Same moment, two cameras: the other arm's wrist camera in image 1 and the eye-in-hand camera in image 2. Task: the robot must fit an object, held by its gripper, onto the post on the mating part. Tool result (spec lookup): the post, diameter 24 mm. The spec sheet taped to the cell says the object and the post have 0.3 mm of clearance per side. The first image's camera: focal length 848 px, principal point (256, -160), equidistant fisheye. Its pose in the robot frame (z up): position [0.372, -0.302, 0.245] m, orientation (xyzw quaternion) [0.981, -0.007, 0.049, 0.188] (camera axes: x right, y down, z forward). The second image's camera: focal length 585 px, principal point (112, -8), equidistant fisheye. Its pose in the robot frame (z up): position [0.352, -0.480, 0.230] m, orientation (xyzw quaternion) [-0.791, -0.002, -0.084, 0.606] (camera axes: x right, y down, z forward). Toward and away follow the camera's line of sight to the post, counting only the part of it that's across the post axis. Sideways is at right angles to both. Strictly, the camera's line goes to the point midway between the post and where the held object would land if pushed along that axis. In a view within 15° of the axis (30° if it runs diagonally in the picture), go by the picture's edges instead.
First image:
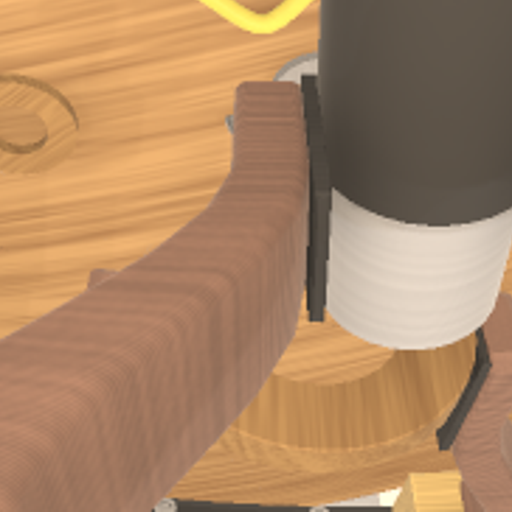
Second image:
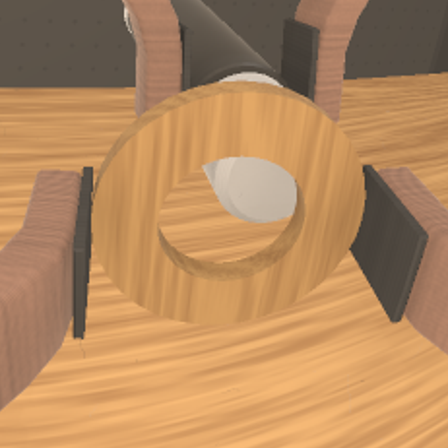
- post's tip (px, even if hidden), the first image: (406, 289)
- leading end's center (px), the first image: (314, 316)
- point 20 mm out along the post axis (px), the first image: (391, 372)
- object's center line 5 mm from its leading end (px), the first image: (309, 337)
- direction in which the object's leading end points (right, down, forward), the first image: [0.12, -0.95, -0.29]
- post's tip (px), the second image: (279, 175)
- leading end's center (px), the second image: (227, 205)
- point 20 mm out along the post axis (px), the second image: (323, 236)
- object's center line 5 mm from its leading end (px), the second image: (232, 221)
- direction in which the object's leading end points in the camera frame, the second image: [0.01, -0.18, 0.98]
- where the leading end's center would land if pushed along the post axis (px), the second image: (217, 186)
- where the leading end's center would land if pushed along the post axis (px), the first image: (316, 286)

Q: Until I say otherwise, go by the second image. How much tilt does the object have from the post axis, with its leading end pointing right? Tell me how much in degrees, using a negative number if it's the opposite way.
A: +5

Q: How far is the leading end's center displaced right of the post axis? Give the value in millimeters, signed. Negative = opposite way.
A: -11

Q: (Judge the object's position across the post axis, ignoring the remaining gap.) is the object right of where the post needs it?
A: no

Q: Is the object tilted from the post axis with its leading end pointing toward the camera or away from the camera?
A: away

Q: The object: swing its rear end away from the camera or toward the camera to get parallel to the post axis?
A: away
